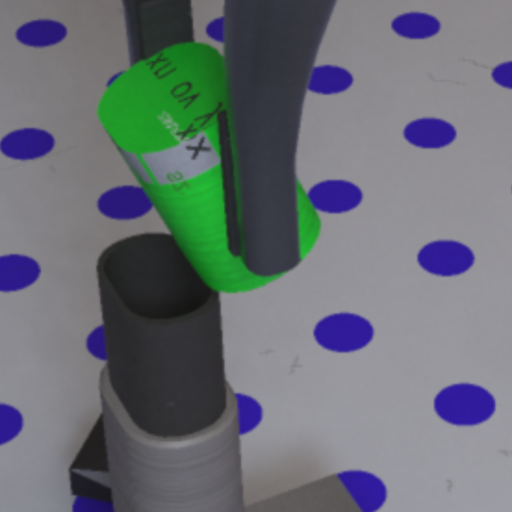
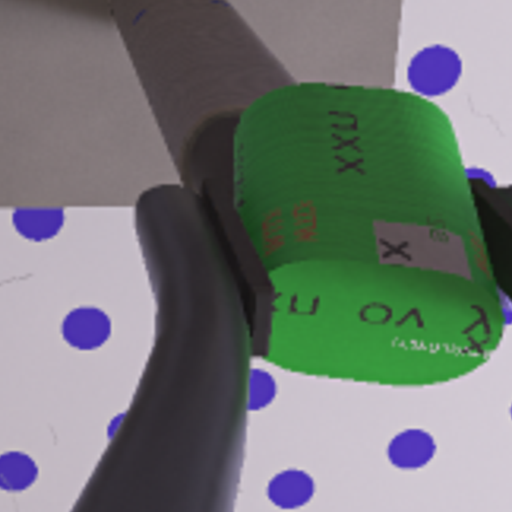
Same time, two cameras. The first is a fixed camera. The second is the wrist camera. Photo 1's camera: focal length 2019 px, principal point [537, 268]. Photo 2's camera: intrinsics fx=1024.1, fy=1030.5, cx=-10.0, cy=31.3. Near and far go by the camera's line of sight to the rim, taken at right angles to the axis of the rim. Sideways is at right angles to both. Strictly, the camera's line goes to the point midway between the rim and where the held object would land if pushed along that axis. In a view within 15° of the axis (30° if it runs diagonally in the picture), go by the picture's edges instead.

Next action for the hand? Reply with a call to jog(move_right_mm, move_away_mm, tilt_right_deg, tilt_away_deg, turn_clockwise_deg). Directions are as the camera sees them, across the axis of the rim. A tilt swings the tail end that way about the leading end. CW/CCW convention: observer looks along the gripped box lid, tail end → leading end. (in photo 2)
jog(-9.6, 9.5, 20, -11, -1)
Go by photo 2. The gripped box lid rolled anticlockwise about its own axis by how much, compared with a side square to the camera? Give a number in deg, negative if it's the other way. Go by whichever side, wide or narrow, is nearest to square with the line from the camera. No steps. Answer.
-15
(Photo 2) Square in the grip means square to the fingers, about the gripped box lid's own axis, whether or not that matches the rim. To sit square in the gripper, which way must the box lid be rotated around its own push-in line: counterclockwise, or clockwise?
It must be rotated clockwise, by 2 degrees.
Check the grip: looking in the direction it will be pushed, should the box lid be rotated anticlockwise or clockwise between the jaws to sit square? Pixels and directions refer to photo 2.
It should be rotated clockwise between the jaws.
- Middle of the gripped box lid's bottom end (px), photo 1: [252, 236]
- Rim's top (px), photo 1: [157, 277]
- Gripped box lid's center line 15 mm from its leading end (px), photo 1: [203, 155]
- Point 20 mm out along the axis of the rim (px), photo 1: [147, 161]
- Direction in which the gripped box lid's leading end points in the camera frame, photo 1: [0.34, 0.71, 0.62]
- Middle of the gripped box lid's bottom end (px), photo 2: [341, 143]
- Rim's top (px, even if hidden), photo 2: [303, 230]
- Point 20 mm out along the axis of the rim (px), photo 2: [358, 320]
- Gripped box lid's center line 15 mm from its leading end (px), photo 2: [355, 242]
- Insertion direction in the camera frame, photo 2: [0.00, -0.29, 0.96]
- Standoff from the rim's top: 4 mm
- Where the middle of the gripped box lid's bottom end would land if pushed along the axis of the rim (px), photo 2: [329, 129]
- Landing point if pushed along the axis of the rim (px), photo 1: [253, 259]
